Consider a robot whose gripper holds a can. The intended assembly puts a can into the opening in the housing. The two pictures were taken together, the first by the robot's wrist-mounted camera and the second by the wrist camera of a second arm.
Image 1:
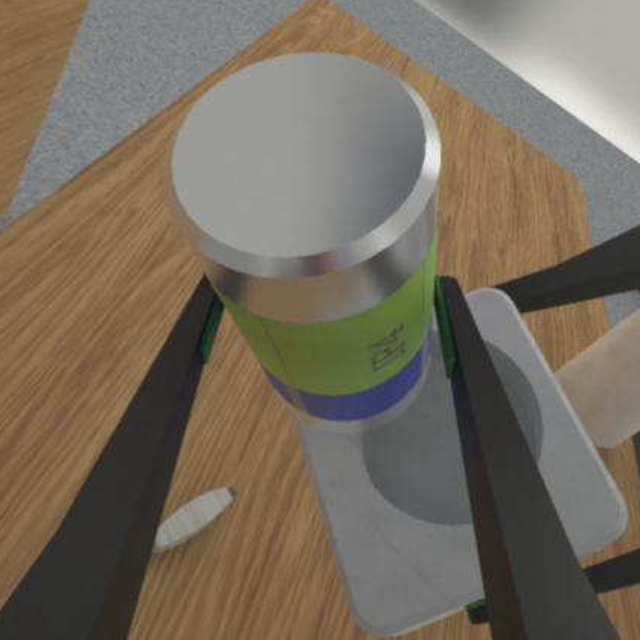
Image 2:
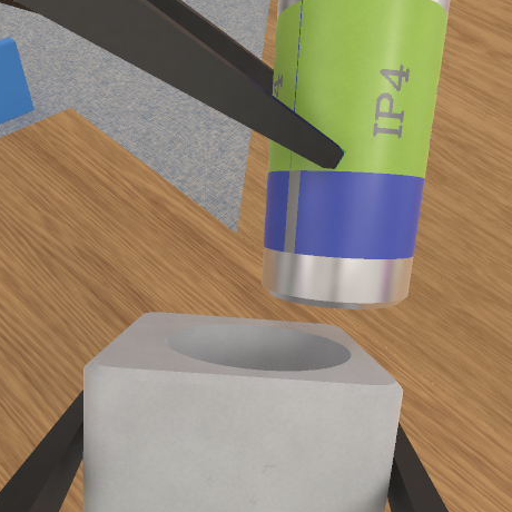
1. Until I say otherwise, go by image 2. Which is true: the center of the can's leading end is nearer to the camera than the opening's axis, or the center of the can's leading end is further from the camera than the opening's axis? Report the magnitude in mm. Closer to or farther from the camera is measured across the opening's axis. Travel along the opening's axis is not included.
18.6 mm further

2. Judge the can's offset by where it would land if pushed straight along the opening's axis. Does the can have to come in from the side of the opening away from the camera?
Yes

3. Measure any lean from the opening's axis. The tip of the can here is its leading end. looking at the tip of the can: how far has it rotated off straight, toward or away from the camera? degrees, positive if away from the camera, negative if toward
+4°

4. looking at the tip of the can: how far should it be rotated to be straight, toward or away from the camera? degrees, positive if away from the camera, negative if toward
-4°

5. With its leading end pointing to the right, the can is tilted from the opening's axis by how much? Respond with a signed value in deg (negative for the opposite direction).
+1
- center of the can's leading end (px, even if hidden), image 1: [348, 351]
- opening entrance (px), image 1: [444, 419]
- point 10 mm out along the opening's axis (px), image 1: [442, 408]
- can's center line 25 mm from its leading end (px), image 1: [338, 310]
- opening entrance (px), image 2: [257, 343]
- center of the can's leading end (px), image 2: [332, 294]
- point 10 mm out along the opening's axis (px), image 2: [261, 304]
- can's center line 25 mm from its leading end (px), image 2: [341, 202]
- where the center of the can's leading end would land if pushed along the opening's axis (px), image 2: [327, 335]
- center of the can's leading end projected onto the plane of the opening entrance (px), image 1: [355, 367]
